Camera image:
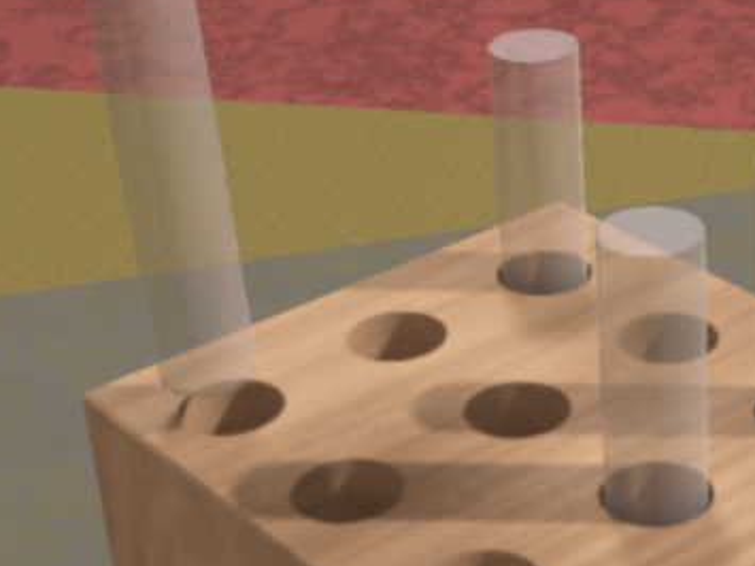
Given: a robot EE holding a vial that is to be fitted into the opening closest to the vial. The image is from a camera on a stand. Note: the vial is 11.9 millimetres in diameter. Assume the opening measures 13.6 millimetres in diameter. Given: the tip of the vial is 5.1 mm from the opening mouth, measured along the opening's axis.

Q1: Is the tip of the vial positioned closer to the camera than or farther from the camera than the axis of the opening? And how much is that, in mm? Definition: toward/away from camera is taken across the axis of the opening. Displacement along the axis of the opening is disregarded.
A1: 0 mm
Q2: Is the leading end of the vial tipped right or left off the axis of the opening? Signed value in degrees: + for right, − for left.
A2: +2
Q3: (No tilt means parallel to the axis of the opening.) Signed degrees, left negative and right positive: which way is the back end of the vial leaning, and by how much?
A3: -2°
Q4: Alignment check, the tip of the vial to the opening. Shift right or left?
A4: Right
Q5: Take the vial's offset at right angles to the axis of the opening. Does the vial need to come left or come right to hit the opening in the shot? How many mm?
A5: Right, 2 mm
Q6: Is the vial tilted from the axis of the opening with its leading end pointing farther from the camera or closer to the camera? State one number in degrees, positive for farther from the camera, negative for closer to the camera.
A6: -2
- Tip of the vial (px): [209, 376]
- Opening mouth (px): [231, 407]
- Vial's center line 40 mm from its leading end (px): [154, 74]
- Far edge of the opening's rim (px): [227, 380]
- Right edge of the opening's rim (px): [285, 398]
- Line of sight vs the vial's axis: 62°
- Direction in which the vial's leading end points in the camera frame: [0.07, 0.89, 0.44]
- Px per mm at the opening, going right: 8.1
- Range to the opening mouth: 25.4 cm
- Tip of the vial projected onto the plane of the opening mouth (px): [214, 411]
